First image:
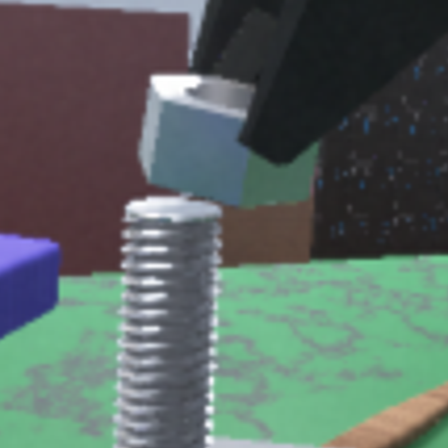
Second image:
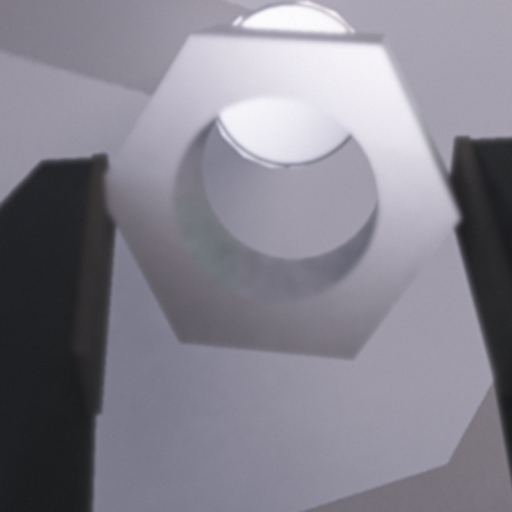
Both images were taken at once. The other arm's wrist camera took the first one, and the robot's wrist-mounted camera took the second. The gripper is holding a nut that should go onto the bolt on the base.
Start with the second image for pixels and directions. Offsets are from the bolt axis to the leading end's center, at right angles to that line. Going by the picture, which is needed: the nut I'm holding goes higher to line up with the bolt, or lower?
higher
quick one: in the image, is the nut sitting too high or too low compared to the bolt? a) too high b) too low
b
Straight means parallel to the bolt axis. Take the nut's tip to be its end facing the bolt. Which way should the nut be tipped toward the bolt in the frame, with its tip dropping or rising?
dropping
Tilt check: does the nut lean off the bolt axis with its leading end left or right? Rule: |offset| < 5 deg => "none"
Right
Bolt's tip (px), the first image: (174, 207)
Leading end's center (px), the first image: (221, 178)
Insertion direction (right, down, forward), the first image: [-0.06, 0.99, 0.11]
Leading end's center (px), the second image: (291, 171)
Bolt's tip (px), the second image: (290, 86)
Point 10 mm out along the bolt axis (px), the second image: (296, 89)
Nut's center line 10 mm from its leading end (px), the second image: (279, 193)
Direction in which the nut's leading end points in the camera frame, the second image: [0.15, -0.31, 0.94]
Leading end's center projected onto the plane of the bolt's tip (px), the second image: (289, 166)
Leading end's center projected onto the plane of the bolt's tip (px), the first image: (220, 207)
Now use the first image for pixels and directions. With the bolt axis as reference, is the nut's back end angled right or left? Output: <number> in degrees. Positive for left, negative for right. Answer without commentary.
-7
